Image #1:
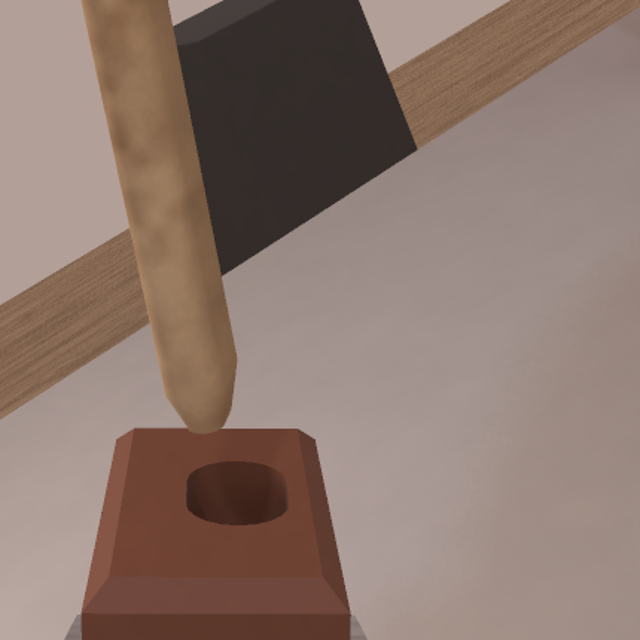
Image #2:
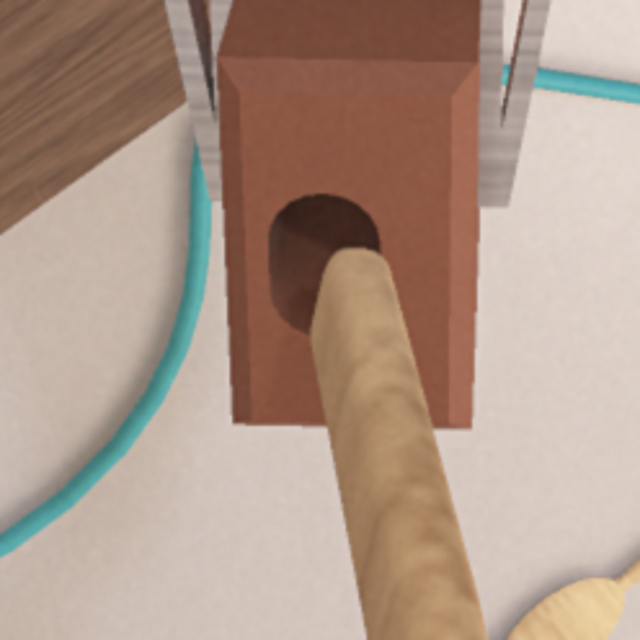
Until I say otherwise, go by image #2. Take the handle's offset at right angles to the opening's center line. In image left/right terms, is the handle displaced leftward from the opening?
No
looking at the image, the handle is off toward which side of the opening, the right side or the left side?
the right side
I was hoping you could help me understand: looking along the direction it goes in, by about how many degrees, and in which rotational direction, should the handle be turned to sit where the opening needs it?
12.7° counterclockwise
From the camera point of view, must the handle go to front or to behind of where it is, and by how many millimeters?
To behind, 4.3 mm
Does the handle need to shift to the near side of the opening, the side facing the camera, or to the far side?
far
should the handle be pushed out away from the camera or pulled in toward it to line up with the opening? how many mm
pushed out away from the camera, 4.3 mm
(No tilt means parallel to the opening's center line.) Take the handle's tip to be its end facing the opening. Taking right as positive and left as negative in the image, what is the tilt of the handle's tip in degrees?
-9.8°
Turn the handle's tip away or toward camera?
toward
